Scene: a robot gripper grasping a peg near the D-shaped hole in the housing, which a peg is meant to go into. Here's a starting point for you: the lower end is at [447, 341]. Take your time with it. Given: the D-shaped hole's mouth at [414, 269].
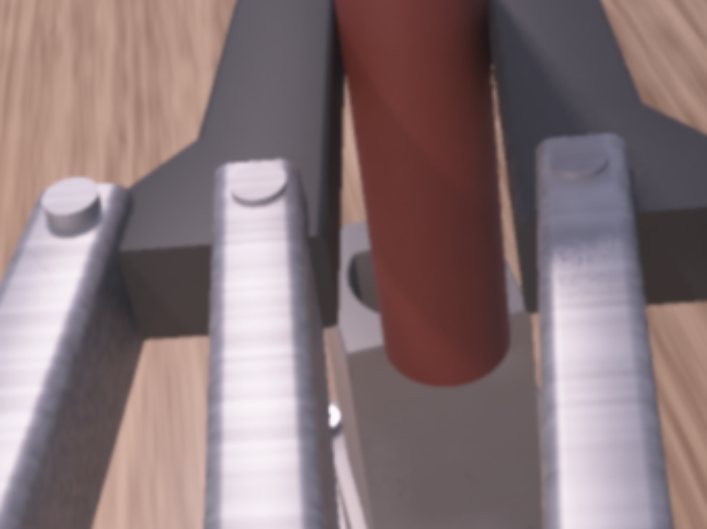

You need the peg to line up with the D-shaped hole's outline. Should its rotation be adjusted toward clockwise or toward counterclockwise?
It should be adjusted toward counterclockwise.
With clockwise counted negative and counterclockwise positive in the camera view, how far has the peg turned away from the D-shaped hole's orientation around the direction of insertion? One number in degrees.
-13°
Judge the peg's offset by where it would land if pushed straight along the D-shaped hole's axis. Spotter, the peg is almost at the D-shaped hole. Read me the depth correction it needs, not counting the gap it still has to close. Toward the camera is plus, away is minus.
-14 mm
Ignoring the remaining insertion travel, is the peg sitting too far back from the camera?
No.
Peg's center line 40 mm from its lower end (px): [417, 62]
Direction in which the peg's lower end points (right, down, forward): [0.12, 0.83, 0.54]
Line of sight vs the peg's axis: 44°
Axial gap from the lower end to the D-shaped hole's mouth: 1 mm
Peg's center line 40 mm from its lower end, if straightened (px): [417, 62]
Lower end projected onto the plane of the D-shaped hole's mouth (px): [447, 348]
